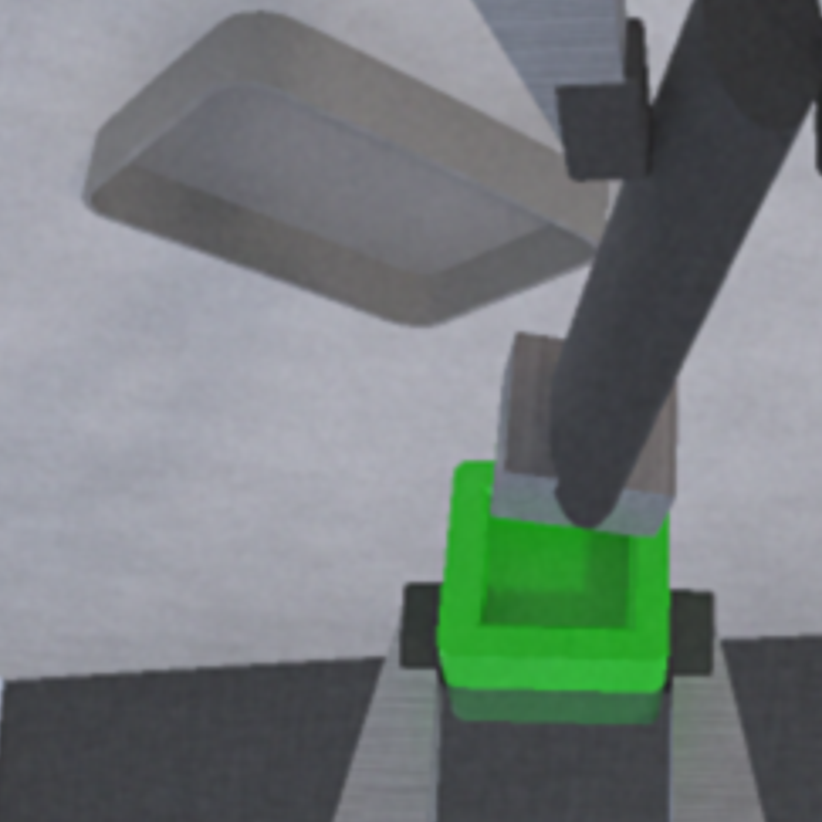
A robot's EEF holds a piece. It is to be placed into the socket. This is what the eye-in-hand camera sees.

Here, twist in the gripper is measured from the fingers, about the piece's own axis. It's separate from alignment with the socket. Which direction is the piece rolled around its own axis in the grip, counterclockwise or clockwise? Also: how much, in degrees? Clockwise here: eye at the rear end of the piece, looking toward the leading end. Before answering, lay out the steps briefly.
Across its leading end, its midline runs from (503, 456) to (640, 476)
Square in the fingers, that would run from (503, 456) to (640, 476)
So it's rolled about 0°
Answer: 0°

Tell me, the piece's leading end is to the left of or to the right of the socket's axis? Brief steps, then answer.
Leading end at (572, 466), socket at (556, 556)
Gap along the axis ≈ 23.8 mm
Pushed straight in, it lands at (572, 556)
Its miss has a component of 16.0 px right
Scale that way ≈ 6.97 px/mm
Offset = 16.0 / 6.97 = 2.3 mm
Answer: right

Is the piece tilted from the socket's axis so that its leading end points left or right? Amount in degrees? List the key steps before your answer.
Leading end at (572, 466)
50 mm back along its center line: (679, 208)
If it were straight, that would be at (574, 195)
The difference has a component of 105.8 px right
At about 10.11 px/mm, that's 105.8 / 10.11 = 10.5 mm
Its rear end leans asin(10.5 / 50) = 12° that way, so its leading end points left
Answer: left, 12°

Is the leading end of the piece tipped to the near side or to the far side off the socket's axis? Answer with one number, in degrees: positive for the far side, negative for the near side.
1

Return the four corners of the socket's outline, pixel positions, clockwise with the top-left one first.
(488, 492), (631, 496), (628, 624), (478, 620)

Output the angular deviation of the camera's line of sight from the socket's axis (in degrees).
29°

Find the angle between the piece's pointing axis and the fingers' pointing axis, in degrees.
20°
